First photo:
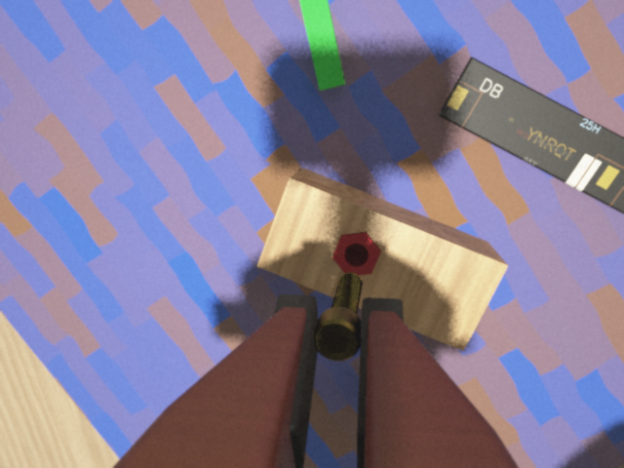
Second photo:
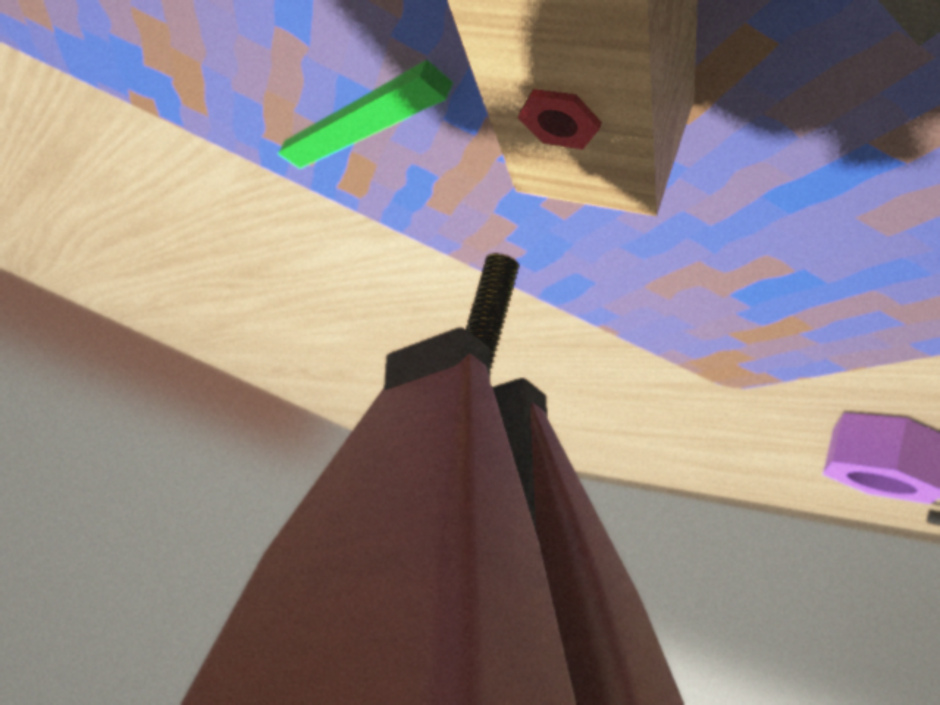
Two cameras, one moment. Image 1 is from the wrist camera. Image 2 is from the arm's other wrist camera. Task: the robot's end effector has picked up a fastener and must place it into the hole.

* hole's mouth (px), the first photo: (356, 255)
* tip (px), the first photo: (350, 282)
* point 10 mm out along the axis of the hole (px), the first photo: (354, 264)
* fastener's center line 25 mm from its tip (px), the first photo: (338, 333)
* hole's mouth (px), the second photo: (557, 123)
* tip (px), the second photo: (502, 261)
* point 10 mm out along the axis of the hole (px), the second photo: (539, 172)
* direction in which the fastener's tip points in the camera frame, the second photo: [0.26, -0.92, 0.29]
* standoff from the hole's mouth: 27.0 mm
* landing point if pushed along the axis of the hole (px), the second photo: (554, 124)
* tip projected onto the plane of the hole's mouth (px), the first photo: (356, 253)
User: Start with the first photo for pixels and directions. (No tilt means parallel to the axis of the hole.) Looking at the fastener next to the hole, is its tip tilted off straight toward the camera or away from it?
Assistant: Its tip is tilted off toward the camera.
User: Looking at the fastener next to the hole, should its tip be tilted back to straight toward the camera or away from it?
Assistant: Its tip should be tilted back away from the camera.
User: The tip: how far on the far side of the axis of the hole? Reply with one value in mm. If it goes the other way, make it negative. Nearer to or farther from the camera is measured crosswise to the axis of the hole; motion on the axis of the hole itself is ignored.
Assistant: -0.6
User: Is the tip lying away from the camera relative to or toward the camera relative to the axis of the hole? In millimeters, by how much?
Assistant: toward, 0.6 mm
